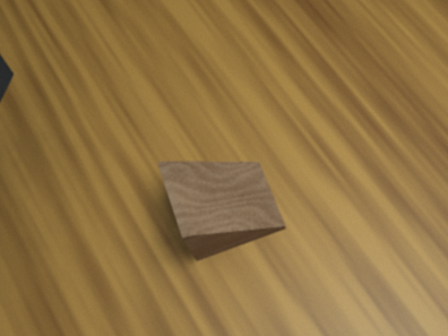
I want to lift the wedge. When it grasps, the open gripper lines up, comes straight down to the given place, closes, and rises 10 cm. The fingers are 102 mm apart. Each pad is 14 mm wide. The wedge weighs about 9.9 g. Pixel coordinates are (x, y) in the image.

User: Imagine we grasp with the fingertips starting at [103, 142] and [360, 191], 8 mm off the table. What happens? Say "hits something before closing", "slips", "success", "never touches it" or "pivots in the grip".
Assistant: slips
